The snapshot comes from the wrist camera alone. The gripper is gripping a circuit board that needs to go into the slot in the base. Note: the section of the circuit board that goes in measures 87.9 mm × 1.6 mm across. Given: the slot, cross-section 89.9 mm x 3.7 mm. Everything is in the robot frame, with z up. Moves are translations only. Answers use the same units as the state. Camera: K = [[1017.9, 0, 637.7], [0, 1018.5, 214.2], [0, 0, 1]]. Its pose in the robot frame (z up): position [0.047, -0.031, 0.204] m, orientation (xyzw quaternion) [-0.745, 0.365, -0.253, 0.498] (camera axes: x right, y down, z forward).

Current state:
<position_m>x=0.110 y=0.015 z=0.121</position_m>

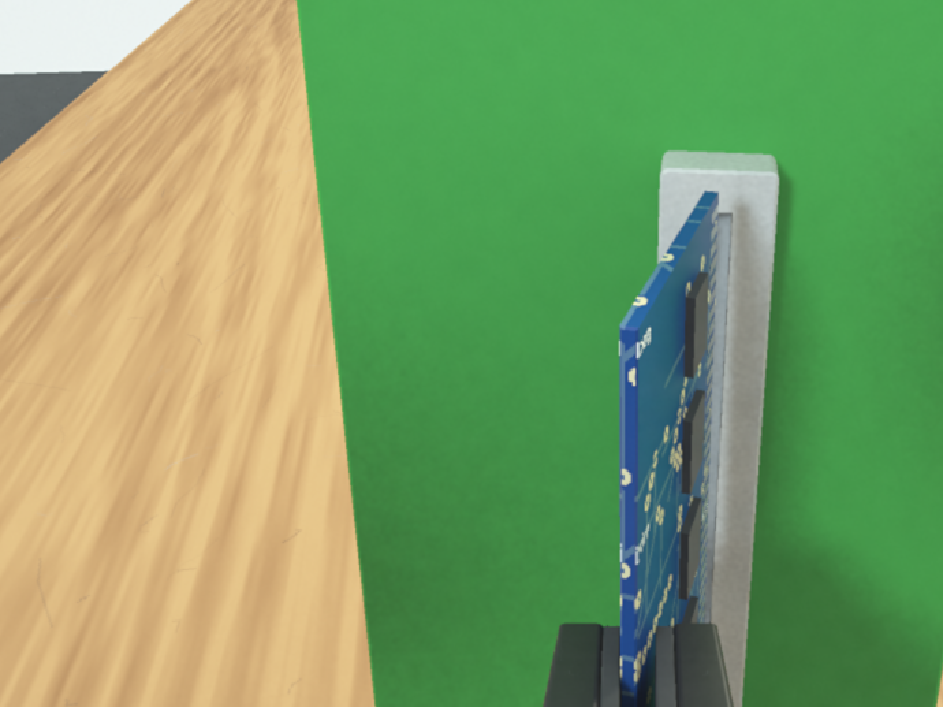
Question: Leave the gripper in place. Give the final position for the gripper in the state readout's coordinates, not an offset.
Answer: x=0.110 y=0.015 z=0.121
